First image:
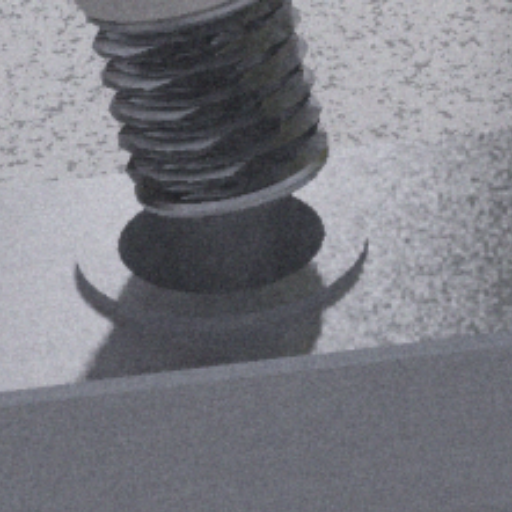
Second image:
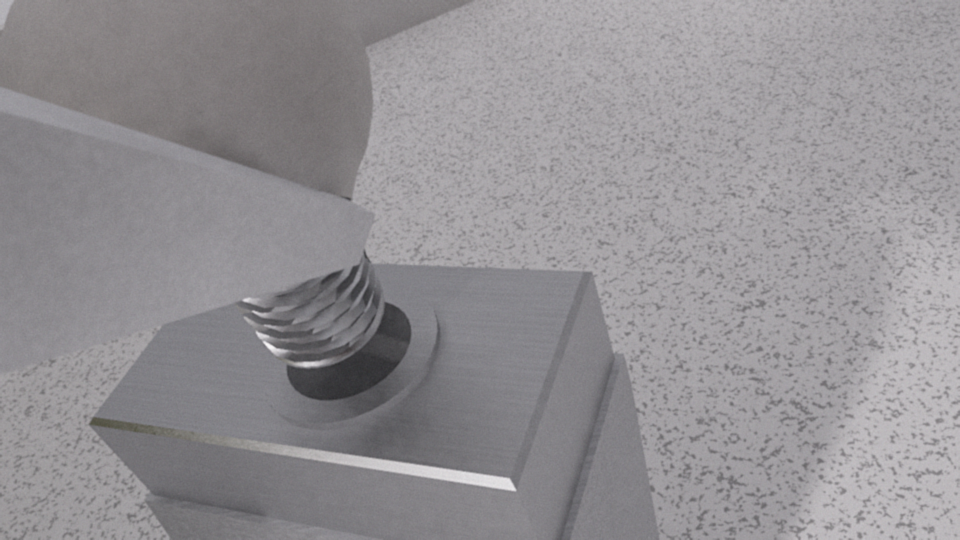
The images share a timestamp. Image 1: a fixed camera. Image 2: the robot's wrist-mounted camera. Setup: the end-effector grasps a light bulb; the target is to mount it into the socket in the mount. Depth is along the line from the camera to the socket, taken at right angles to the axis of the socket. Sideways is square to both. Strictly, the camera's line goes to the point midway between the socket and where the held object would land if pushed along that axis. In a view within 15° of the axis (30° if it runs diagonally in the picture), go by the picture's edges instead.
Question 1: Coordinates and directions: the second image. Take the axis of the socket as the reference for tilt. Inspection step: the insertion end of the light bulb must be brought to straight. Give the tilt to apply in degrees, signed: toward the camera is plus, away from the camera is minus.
11°
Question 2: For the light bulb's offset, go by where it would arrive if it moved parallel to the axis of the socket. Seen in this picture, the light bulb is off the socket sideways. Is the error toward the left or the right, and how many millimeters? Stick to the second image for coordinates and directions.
Toward the left, 1 mm
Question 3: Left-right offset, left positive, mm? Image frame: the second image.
1 mm
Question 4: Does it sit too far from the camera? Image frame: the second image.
Yes.
